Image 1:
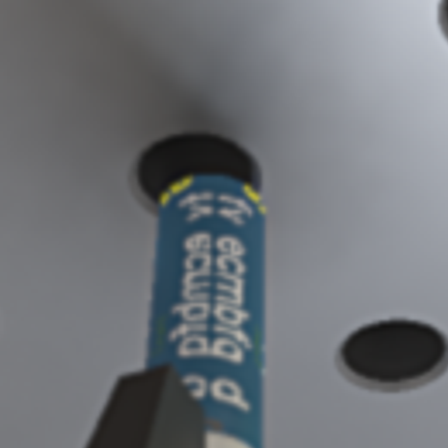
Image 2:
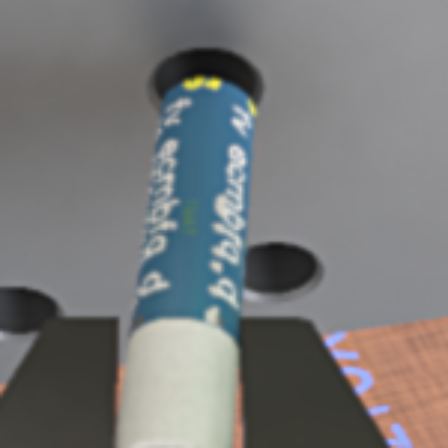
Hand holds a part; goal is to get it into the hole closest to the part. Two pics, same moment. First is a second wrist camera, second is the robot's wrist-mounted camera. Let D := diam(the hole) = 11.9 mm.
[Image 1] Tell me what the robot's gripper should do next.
Swing the part's tail end 5 deg away from the camera, pivoting on its leading end. Move the part 1.7 mm left. Then push it straight in.
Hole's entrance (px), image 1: (195, 180)
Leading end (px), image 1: (211, 212)
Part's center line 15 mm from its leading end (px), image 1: (206, 325)
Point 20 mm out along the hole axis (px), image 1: (193, 339)
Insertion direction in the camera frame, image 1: [0.00, -0.67, 0.74]
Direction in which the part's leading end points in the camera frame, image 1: [0.03, -0.60, 0.80]
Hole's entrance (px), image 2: (205, 89)
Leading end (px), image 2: (208, 109)
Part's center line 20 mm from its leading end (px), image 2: (193, 253)
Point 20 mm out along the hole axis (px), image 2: (208, 226)
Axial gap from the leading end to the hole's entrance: 4.9 mm
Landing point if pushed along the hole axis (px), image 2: (207, 78)
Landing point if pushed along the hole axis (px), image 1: (211, 177)
